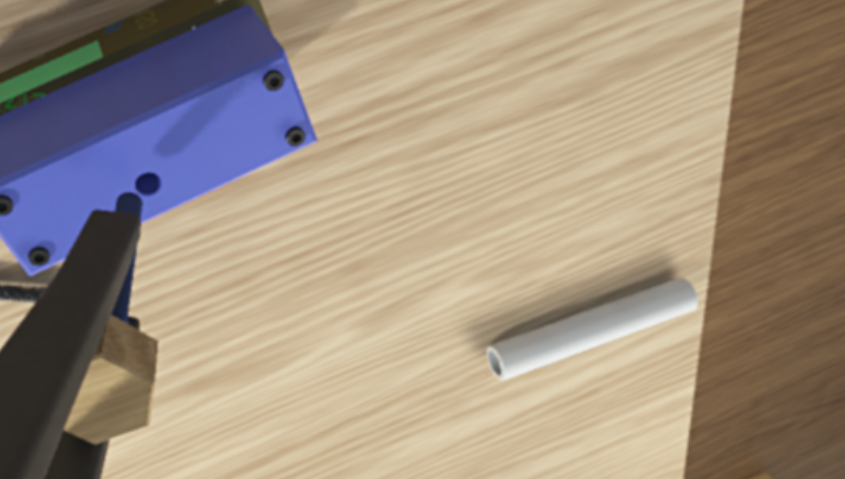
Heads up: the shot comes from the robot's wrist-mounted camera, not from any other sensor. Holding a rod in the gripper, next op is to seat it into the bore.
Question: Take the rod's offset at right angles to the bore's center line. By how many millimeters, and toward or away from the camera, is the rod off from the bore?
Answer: 1.6 mm toward the camera.

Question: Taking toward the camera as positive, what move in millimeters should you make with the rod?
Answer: -1.6 mm

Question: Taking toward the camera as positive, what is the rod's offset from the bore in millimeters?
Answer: 1.6 mm

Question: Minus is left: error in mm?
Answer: -5.7 mm

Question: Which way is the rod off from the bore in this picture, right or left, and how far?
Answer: Left, 5.7 mm

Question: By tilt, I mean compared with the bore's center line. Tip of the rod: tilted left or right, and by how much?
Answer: Right by 12°

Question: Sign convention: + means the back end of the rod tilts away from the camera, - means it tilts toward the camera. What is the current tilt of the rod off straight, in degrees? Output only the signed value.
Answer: -5
